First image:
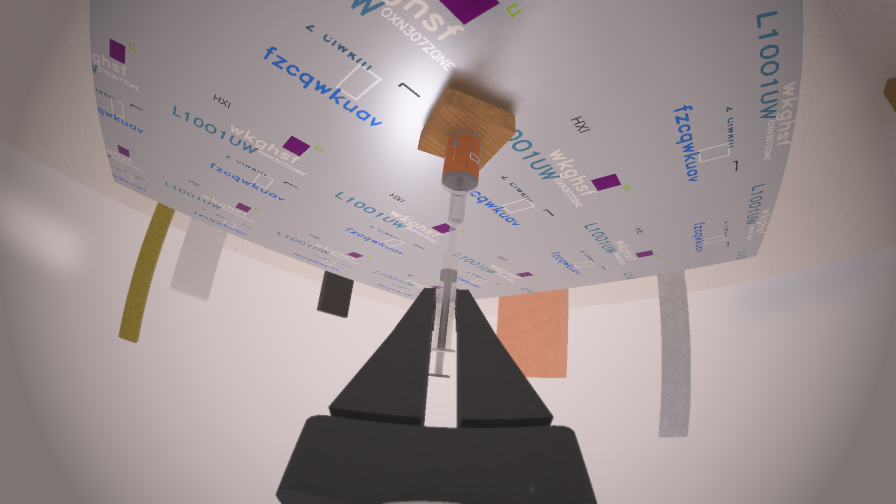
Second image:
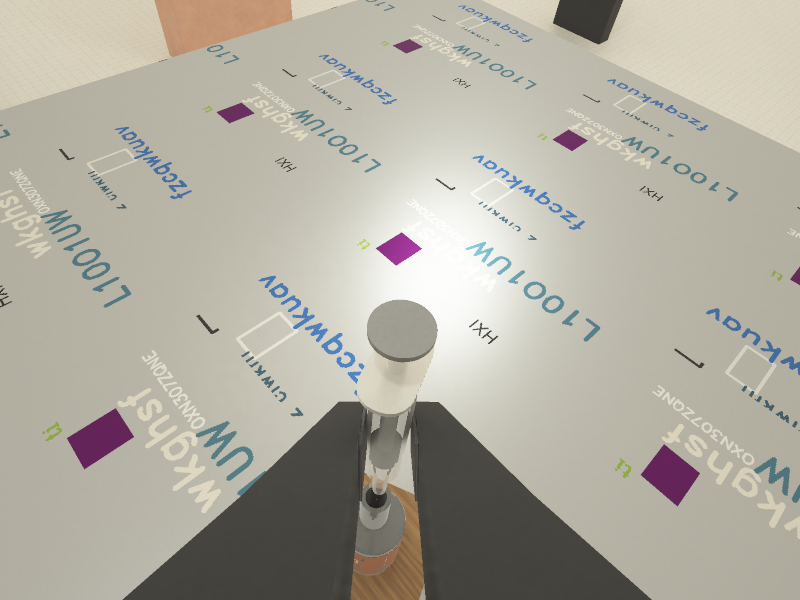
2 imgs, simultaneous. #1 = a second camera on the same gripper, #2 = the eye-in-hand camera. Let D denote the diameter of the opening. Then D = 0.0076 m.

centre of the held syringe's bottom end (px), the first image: [454, 223]
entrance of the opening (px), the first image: [455, 221]
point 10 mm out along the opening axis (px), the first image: [454, 234]
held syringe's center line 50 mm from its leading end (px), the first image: [446, 295]
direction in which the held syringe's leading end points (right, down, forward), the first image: [0.10, -0.92, 0.37]
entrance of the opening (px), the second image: [376, 496]
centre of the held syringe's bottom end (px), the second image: [379, 488]
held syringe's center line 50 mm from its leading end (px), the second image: [387, 430]
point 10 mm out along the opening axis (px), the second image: [377, 487]
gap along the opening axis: 0.2 mm
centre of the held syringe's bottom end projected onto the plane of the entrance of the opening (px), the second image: [379, 488]
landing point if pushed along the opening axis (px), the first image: [454, 222]
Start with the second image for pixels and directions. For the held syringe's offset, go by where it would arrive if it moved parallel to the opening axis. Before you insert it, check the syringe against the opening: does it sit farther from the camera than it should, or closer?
Farther
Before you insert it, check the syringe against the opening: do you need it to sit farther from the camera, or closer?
Closer
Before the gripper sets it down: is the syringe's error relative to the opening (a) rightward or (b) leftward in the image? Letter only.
a
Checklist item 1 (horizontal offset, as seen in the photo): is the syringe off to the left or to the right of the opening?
Right
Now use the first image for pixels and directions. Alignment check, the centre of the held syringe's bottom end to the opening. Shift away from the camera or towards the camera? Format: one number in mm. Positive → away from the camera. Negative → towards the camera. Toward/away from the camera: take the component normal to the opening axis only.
-2.9
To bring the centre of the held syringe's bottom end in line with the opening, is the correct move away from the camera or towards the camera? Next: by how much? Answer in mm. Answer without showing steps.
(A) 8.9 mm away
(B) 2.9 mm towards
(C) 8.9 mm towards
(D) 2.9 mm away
B
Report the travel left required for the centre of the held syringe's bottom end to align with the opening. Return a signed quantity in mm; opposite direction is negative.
-1.0
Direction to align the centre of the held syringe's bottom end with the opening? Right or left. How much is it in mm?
right, 1.0 mm
